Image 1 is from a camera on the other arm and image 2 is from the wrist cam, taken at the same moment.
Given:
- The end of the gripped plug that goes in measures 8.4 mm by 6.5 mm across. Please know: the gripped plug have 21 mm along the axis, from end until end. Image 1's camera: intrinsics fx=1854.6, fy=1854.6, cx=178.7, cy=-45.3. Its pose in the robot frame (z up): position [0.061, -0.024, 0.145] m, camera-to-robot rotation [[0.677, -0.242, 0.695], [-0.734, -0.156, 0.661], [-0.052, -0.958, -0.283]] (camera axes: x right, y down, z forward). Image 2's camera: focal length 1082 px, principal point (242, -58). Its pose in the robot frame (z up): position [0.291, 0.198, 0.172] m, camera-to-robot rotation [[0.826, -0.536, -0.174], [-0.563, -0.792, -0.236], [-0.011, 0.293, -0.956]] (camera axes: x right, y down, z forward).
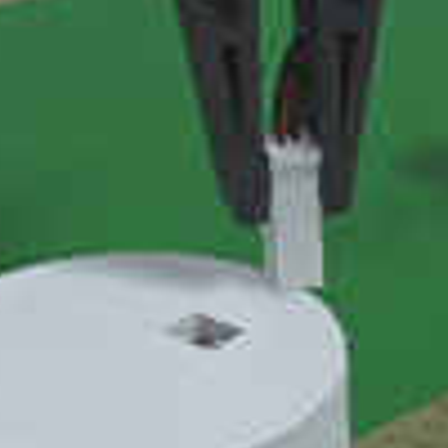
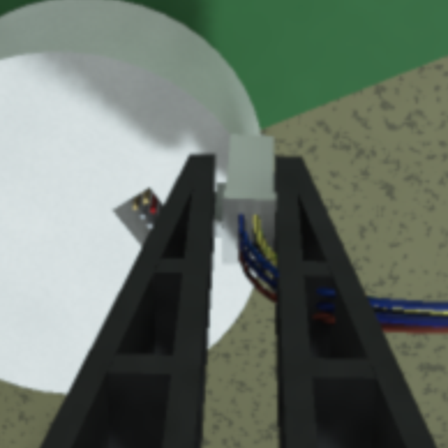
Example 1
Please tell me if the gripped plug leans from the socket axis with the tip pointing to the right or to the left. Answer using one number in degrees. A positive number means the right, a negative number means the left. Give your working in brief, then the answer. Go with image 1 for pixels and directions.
Tip at (294, 278)
20 mm back along its center line: (286, 147)
If it were straight, that would be at (289, 148)
The difference has a component of 2.8 px to the left
At about 7.14 px/mm, that's 2.8 / 7.14 = 0.4 mm
Its tail end leans asin(0.4 / 20) = 1° that way, so its tip points to the right
Final answer: +1
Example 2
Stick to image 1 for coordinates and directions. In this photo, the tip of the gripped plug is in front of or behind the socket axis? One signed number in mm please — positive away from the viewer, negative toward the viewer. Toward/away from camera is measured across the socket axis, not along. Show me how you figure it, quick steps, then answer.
Image 1: tip at (294, 278), socket at (203, 331)
Image 2: tip at (251, 159), socket at (148, 220)
Let g be the gap along the axis, d the offset away from image 1's camera, and s the offset to the right in image 1
s ≈ 13.0 mm
In image 1 it looks 6.8 mm out along the axis: 0.88 g + 0.47 d - 0.01 s = 6.8
In image 2 it looks -11.3 mm out along the axis: 0.53 g - 0.85 d + 0.05 s = -11.3
Solving: g = 0.3 mm, d = 14.2 mm
Final answer: +14.2
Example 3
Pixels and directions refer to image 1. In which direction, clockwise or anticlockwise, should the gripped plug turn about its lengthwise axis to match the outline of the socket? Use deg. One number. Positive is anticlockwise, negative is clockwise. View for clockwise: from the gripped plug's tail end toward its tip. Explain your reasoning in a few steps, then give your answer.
Across its tip, its midline runs from (272, 281) to (316, 274)
Matched to the socket, that would run from (279, 286) to (308, 269)
So it's rolled about 36° clockwise
Final answer: +36
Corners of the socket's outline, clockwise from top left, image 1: (160, 331), (196, 311), (246, 330), (210, 351)
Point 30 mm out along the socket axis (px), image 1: (192, 125)
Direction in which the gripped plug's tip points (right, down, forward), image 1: [0.07, 0.96, 0.26]
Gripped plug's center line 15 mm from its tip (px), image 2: (249, 209)
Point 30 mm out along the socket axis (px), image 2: (125, 345)
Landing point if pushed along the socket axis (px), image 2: (251, 158)
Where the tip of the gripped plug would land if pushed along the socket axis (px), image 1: (294, 279)
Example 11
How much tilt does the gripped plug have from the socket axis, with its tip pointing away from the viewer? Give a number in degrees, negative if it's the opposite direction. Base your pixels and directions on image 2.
+1
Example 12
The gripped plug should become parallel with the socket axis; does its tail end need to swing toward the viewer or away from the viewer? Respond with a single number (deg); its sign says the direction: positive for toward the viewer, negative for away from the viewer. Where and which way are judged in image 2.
-1
